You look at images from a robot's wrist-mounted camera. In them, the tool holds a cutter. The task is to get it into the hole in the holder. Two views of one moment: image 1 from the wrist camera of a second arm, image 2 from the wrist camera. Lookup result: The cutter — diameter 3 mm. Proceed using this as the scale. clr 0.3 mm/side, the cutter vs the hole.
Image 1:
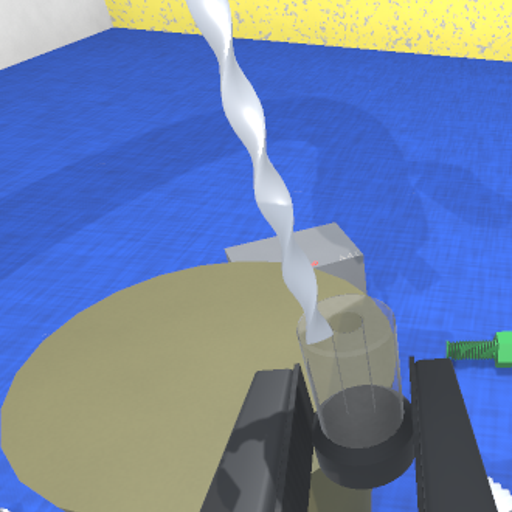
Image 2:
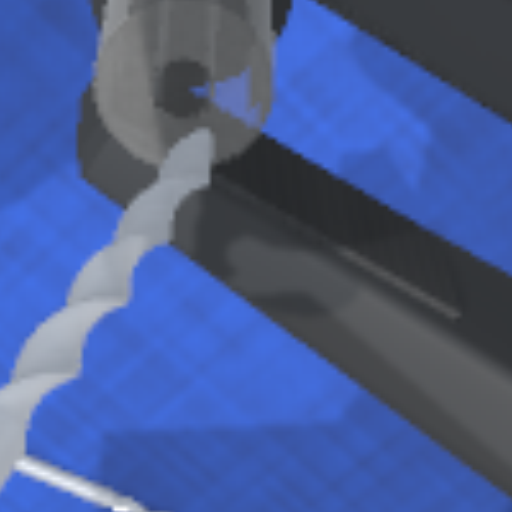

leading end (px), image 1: (320, 338)
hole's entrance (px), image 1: (346, 321)
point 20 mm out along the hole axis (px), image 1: (314, 137)
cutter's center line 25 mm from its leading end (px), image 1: (230, 70)
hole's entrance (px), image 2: (183, 89)
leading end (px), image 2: (202, 150)
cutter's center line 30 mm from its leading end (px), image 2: (18, 405)
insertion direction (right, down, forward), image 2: [0.04, -0.56, 0.82]
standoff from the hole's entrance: 0.3 mm
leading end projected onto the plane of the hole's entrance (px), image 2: (202, 148)
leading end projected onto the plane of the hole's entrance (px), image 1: (320, 340)
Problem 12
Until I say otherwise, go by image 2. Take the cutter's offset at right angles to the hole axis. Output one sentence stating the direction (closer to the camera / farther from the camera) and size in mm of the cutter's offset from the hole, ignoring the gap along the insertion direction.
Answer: The cutter is 3.7 mm farther from the camera.
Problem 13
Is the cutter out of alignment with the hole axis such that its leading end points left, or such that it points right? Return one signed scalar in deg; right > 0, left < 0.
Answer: 16
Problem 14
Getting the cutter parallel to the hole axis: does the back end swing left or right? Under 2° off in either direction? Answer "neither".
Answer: right
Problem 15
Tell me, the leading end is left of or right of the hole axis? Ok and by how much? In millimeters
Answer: right, 1.3 mm
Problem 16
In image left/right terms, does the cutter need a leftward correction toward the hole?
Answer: Yes
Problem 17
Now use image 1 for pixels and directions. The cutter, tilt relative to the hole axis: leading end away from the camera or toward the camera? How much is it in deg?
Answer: toward, 15°
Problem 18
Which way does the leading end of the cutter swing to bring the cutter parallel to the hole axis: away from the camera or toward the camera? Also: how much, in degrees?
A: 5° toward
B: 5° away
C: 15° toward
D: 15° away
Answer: D
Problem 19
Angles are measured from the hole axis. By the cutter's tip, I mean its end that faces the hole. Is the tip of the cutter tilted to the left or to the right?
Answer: The tip is tilted to the right.
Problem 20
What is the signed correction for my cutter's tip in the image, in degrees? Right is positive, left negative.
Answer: -6°
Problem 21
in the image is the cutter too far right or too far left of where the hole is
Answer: too far left
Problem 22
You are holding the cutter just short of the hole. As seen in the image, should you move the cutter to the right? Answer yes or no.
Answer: Yes
